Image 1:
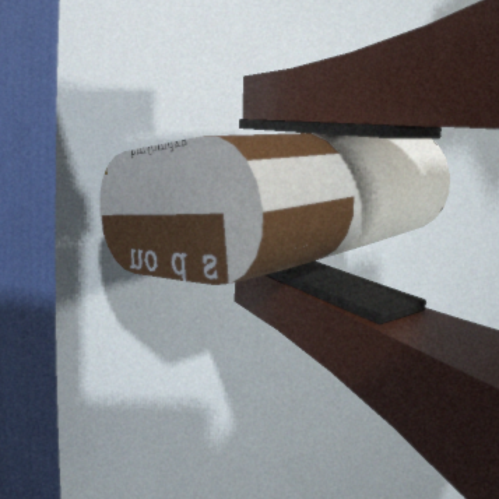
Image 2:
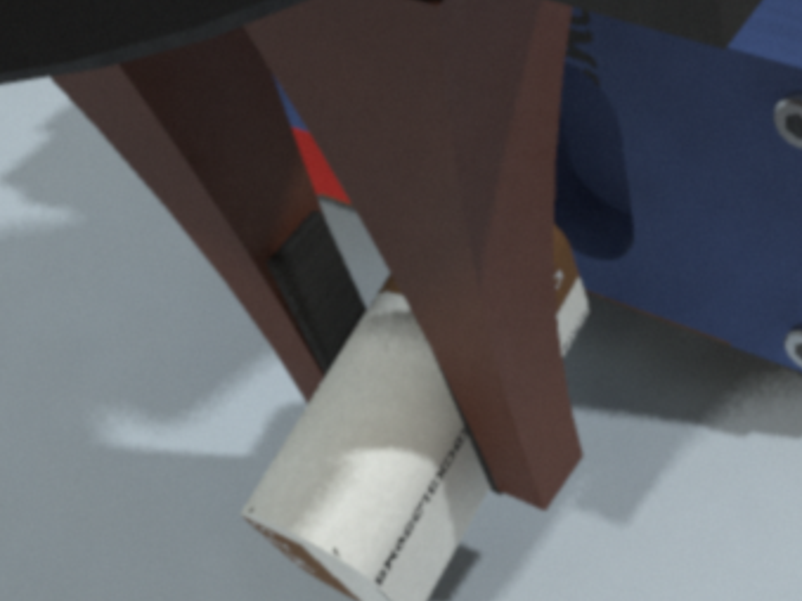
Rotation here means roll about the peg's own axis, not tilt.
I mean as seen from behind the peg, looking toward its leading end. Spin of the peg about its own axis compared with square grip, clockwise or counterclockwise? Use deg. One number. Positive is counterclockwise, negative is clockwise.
-9.9
